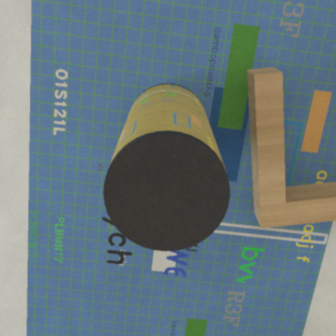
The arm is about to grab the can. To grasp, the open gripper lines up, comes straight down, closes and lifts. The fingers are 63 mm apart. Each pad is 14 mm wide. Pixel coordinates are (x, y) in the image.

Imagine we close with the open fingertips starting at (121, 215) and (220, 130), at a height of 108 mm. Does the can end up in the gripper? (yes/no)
yes
